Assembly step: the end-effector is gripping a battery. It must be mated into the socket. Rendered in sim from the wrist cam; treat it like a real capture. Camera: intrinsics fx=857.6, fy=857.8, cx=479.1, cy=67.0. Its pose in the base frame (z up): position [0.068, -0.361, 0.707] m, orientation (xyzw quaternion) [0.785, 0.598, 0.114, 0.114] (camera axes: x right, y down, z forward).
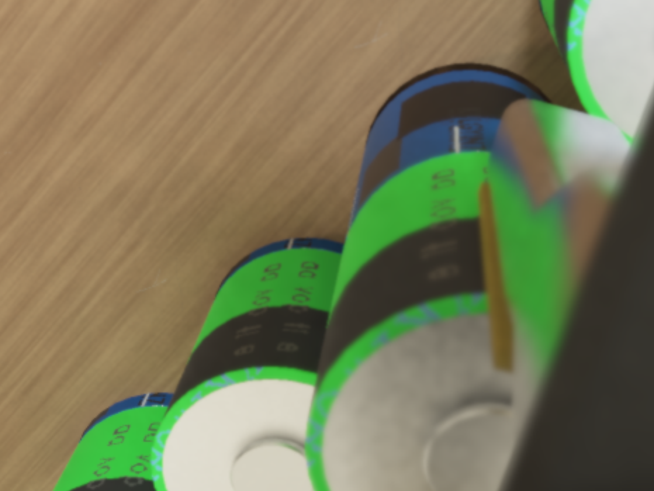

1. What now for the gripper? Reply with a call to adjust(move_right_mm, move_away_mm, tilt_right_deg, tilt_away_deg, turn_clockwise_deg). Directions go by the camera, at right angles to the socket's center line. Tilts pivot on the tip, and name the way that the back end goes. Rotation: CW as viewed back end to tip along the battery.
adjust(0.1, 0.2, 0, 0, 0)

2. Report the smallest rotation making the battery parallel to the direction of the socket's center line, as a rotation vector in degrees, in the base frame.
[0, 0, 0]

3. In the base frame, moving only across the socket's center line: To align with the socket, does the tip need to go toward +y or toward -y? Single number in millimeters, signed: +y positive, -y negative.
0.0

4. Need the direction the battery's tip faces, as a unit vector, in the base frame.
[0.00, 0.00, -1.00]

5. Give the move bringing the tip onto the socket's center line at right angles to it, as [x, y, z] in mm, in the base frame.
[0.2, 0.0, 0.0]

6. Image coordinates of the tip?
(467, 168)

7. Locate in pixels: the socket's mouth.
(467, 160)

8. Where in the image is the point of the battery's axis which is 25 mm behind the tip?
(473, 249)

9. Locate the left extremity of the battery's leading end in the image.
(363, 175)

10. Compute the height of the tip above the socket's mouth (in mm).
3.1

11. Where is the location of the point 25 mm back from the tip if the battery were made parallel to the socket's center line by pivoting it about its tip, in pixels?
(473, 249)

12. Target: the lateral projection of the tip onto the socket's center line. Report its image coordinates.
(468, 168)

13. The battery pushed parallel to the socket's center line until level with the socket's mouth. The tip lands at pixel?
(467, 159)
